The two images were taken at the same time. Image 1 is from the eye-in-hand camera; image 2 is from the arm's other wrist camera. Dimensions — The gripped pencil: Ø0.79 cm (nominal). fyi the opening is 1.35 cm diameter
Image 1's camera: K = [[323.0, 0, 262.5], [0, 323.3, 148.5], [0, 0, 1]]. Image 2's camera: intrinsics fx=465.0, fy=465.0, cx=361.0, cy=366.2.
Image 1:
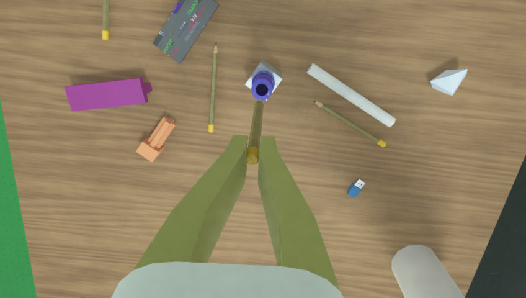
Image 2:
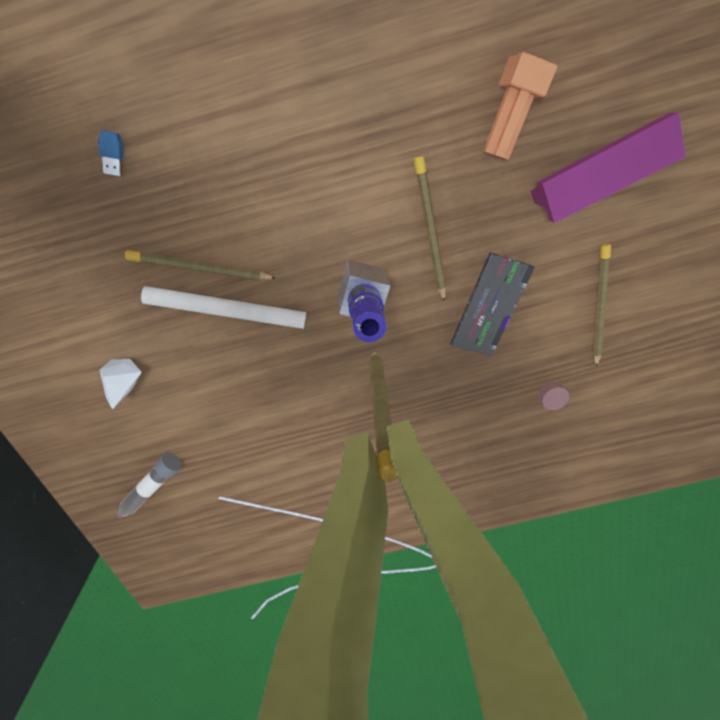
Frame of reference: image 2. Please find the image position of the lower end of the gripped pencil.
(374,351)

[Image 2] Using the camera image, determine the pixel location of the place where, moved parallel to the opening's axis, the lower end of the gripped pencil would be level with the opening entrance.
(369,324)

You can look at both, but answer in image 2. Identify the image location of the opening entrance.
(369,327)

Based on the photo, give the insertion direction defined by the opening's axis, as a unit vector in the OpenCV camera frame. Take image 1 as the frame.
[0.04, -0.35, 0.94]

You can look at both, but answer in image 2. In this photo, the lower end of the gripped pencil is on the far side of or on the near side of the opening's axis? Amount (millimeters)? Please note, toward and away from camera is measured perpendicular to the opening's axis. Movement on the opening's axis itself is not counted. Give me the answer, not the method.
1.9 mm to the near side

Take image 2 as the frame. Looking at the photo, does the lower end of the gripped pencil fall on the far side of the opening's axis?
No

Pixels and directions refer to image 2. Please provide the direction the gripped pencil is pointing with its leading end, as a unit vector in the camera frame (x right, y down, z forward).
[-0.02, -0.40, 0.91]

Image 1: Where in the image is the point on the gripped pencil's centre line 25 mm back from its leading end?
(258,108)

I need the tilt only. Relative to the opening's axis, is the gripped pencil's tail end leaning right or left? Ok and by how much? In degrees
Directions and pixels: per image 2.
1° left

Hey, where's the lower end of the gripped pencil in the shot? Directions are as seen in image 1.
(259,99)

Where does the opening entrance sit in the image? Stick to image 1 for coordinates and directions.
(261,89)

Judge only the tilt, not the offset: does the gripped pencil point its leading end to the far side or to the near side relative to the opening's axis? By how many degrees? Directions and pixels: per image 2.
5° to the far side

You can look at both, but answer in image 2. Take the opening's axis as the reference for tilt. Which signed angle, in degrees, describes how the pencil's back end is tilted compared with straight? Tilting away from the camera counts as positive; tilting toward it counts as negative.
-5°

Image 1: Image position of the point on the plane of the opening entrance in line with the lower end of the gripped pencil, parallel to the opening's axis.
(261,91)

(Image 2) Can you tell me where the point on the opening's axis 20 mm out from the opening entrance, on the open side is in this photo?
(372,339)

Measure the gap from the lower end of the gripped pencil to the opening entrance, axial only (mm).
41.6

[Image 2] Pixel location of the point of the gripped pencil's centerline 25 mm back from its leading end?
(376,368)
